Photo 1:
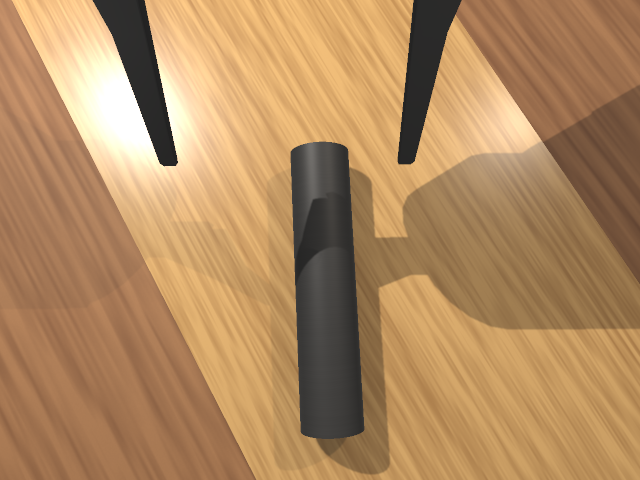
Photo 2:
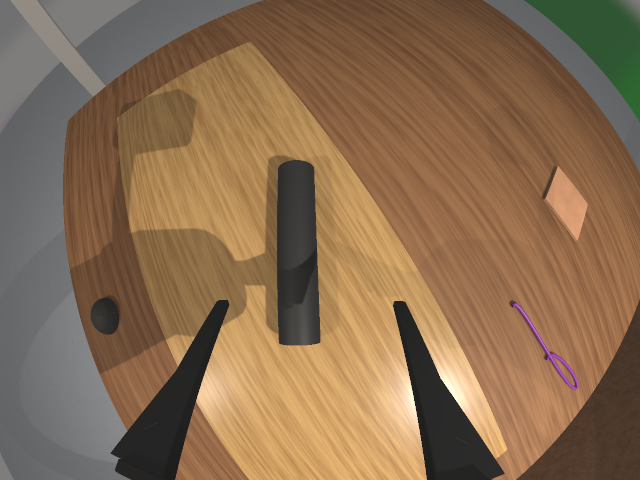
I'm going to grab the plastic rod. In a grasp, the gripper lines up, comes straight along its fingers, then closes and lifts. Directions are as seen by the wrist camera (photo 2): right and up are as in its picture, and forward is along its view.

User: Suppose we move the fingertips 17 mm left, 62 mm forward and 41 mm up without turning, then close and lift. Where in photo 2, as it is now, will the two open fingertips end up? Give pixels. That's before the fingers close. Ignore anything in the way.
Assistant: (234, 230) and (349, 229)

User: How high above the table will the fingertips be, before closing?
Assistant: 35 mm

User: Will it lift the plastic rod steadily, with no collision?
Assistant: No.
